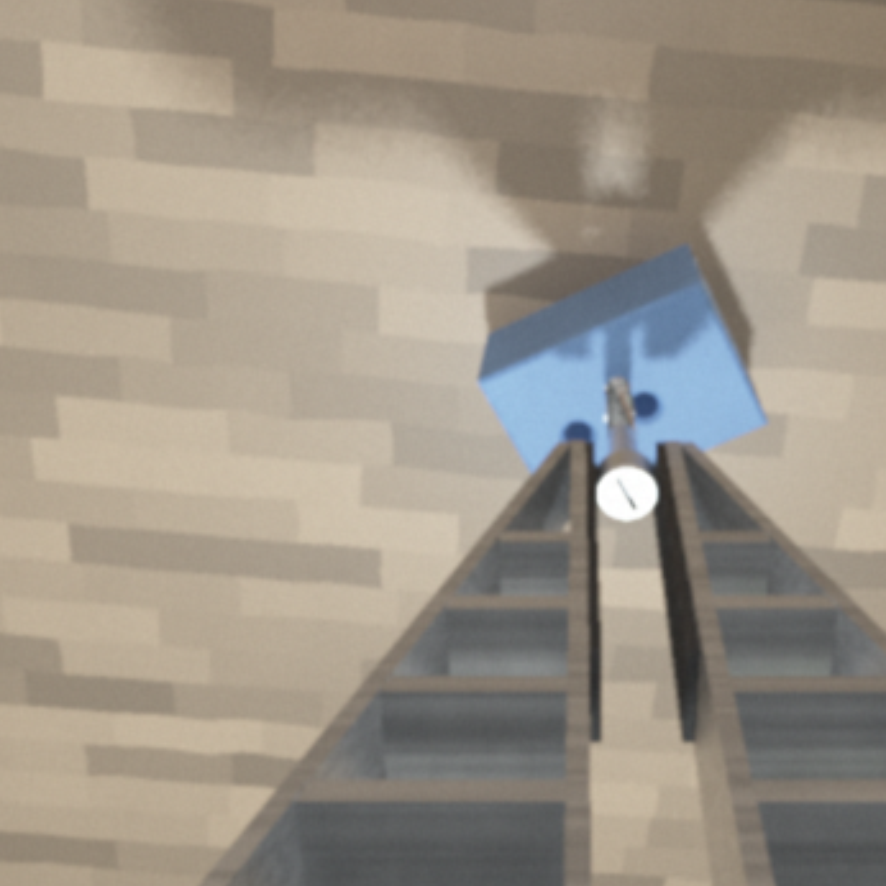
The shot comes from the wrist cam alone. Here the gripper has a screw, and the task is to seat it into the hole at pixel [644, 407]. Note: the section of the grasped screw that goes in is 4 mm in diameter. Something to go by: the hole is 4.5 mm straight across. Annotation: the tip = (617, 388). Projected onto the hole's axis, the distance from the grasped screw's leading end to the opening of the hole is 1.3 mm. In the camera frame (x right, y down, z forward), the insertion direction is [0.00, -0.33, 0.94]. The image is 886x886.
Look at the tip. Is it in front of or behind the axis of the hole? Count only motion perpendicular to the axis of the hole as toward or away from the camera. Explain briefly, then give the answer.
Tip at (617, 388), hole at (644, 407)
Gap along the axis ≈ 1.3 mm
Pushed straight in, it lands at (617, 384)
Its miss has a component of 25.6 px toward the viewer
Scale that way ≈ 6.01 px/mm
Offset = 25.6 / 6.01 = 4.3 mm
=> in front
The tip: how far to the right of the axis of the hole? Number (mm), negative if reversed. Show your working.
Tip at (617, 388), hole at (644, 407)
Gap along the axis ≈ 1.3 mm
Pushed straight in, it lands at (617, 384)
Its miss has a component of 24.1 px to the left
Scale that way ≈ 6.73 px/mm
Offset = 24.1 / 6.73 = 3.6 mm
=> -3.6
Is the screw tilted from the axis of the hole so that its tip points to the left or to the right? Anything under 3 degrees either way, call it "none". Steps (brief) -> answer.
Tip at (617, 388)
20 mm back along its center line: (624, 461)
If it were straight, that would be at (624, 461)
The difference has a component of 0.0 px to the left
At about 7.89 px/mm, that's 0.0 / 7.89 = 0.0 mm
Its rear end leans asin(0.0 / 20) = 0° that way
=> none
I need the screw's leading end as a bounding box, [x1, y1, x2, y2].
[604, 376, 631, 400]
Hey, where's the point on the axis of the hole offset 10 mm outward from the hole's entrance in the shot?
(649, 442)
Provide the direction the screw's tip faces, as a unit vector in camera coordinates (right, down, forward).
[0.00, -0.33, 0.94]
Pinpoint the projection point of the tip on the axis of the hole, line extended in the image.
(645, 411)
